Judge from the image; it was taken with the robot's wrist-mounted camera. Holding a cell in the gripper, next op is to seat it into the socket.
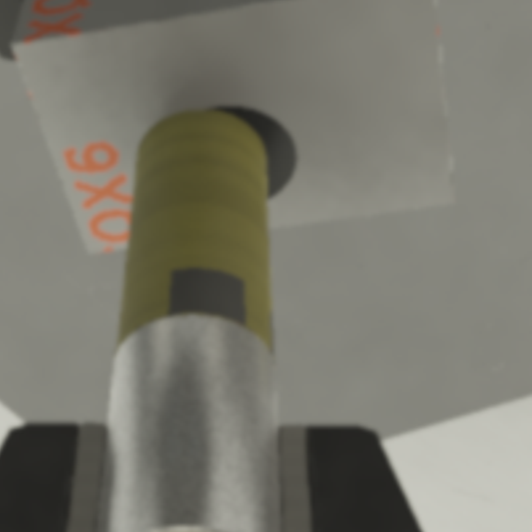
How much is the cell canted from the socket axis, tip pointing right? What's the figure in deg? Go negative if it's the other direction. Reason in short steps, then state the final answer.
Tip at [201, 158]
30 mm back along its center line: [194, 373]
If it were straight, that would be at [194, 373]
The difference has a component of 0.3 px right
At about 11.27 px/mm, that's 0.3 / 11.27 = 0.0 mm
Its tail end leans asin(0.0 / 30) = 0° that way
Final answer: 0
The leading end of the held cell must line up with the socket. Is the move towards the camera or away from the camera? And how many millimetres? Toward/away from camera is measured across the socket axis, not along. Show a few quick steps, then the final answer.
Tip at [201, 158], socket at [230, 159]
Gap along the axis ≈ 4.8 mm
Pushed straight in, it lands at [201, 132]
Its miss has a component of 26.9 px towards the camera
Scale that way ≈ 6.79 px/mm
Offset = 26.9 / 6.79 = 4.0 mm
Final answer: away, 4.0 mm
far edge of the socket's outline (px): [228, 209]
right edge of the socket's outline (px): [297, 160]
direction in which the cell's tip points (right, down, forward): [0.02, -0.60, 0.80]
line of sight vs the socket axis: 39°
